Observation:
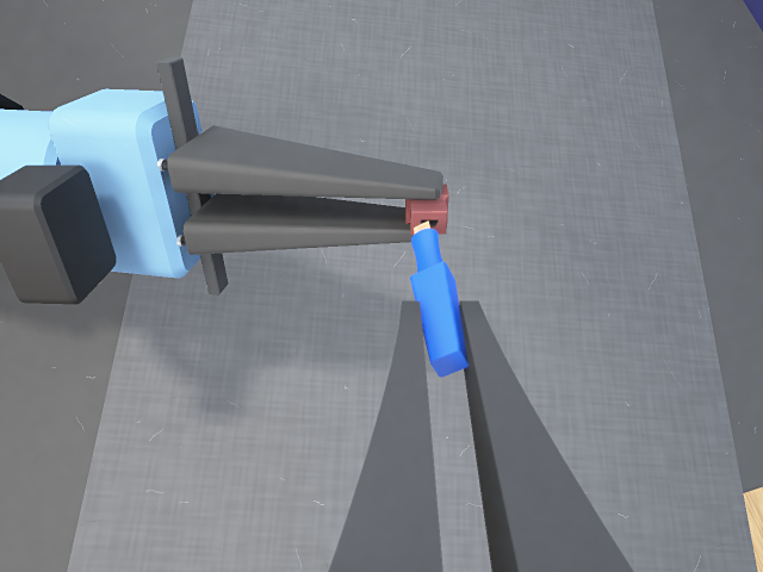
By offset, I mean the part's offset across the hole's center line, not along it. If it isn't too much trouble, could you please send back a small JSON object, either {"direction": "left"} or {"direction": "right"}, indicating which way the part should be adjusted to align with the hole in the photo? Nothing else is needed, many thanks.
{"direction": "right"}
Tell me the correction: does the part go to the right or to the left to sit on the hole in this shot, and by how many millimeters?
To the right, 3 millimeters
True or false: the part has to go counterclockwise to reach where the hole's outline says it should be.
False.
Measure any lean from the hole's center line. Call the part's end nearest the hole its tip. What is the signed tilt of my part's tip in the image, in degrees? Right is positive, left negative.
-2°
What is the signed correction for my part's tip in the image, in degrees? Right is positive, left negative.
2°
